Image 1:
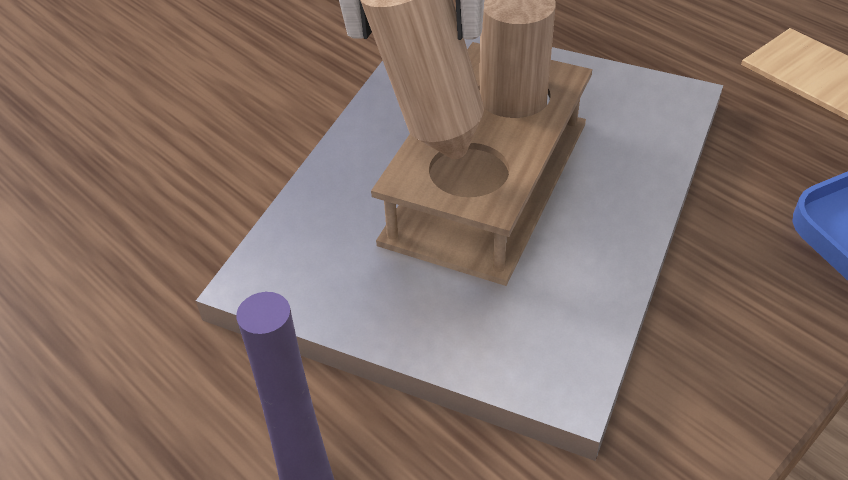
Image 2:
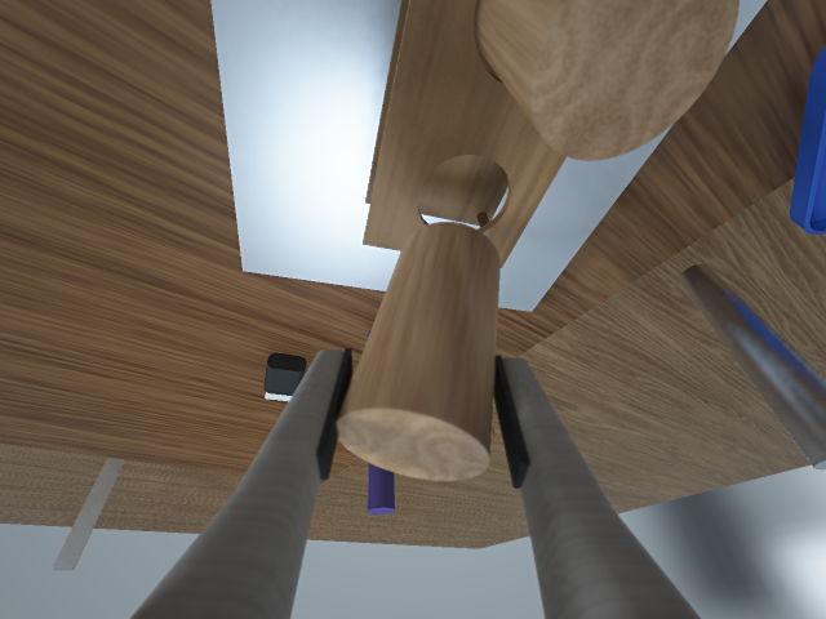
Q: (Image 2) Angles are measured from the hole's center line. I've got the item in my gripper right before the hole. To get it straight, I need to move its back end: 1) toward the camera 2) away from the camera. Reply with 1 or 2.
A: 2

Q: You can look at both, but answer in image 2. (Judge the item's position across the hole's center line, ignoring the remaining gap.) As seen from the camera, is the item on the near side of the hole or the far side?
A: far

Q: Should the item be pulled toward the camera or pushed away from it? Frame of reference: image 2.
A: pulled

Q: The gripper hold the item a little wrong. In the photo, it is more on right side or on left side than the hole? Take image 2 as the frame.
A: Left side

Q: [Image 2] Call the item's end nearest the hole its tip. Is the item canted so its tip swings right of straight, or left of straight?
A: Right
